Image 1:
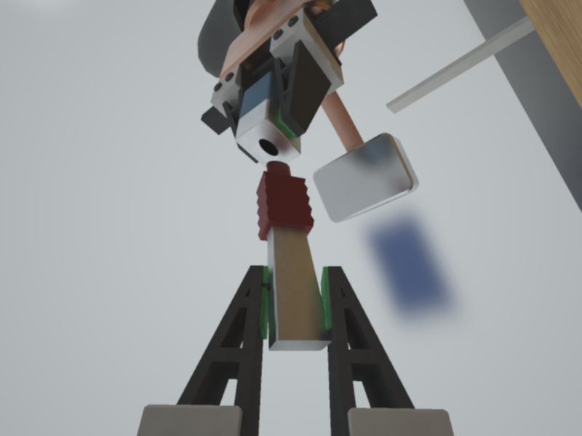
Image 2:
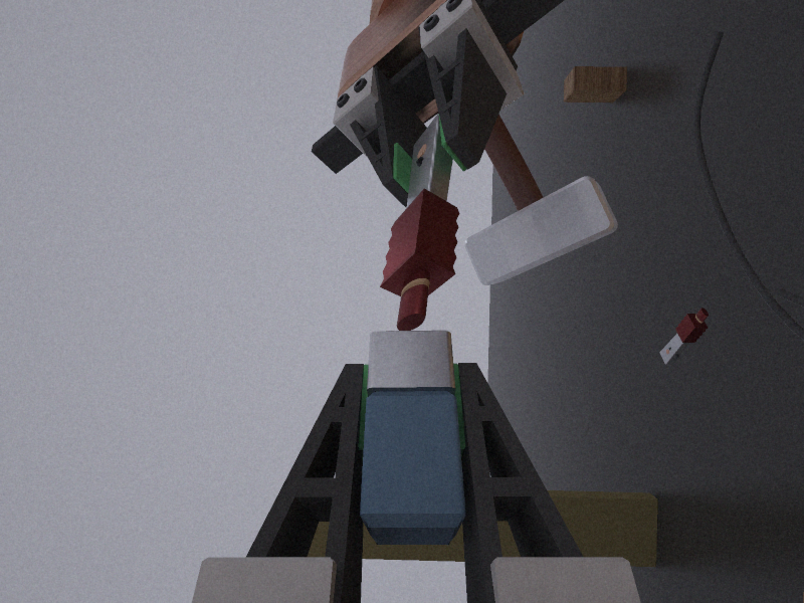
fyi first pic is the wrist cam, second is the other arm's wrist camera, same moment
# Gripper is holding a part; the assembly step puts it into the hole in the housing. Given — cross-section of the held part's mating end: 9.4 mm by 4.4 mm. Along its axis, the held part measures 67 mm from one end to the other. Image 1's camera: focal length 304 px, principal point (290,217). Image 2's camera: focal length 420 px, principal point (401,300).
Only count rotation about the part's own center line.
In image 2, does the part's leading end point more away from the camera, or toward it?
Toward
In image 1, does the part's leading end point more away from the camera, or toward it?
Away
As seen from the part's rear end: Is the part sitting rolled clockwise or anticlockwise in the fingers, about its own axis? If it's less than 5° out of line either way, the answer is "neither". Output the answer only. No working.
Clockwise
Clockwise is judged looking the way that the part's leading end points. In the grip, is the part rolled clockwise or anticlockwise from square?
Clockwise
